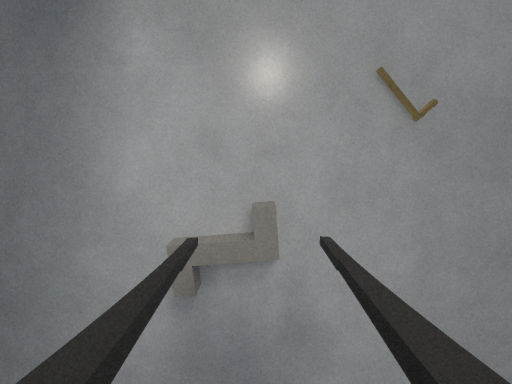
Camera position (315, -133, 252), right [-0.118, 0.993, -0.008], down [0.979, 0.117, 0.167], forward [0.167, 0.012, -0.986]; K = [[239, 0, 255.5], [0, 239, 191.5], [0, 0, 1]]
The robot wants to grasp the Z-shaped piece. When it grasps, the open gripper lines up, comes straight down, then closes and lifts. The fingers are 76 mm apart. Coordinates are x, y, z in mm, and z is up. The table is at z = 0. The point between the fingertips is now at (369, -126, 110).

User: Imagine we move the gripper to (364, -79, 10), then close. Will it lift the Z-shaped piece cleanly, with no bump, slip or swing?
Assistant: No
